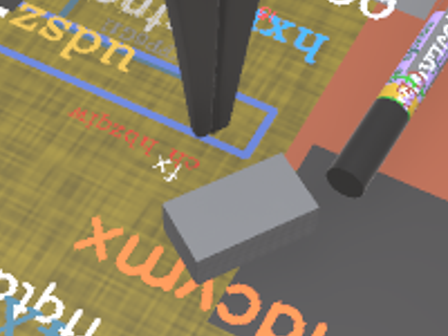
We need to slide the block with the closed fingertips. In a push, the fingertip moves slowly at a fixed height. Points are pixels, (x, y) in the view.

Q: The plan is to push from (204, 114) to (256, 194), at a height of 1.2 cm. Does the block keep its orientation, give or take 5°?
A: No.

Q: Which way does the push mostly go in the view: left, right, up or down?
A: down
